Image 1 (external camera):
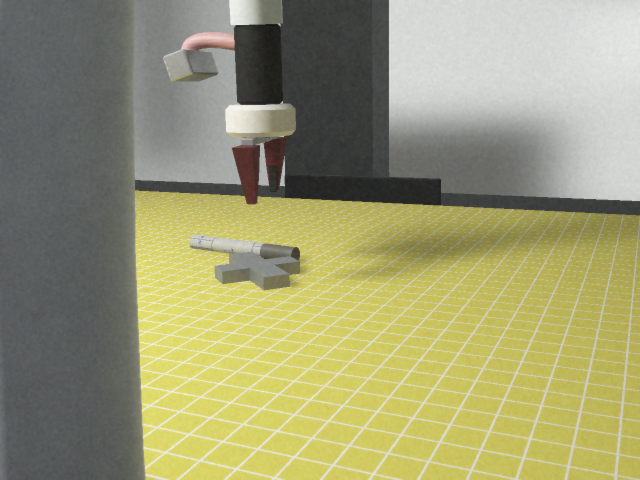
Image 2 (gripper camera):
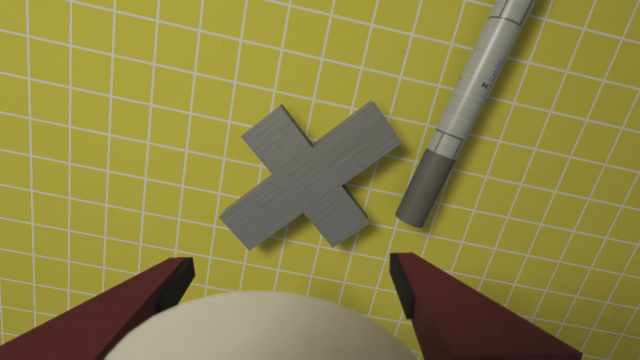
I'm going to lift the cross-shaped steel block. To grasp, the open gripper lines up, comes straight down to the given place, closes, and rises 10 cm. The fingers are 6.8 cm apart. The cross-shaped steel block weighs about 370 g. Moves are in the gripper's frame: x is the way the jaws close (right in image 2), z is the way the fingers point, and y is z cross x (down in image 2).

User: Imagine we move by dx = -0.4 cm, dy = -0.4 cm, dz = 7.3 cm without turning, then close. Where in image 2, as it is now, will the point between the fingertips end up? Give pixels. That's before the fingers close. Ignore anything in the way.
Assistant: (293, 188)

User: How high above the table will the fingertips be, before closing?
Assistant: 0.4 cm

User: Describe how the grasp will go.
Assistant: It's held firmly, and lifts cleanly.
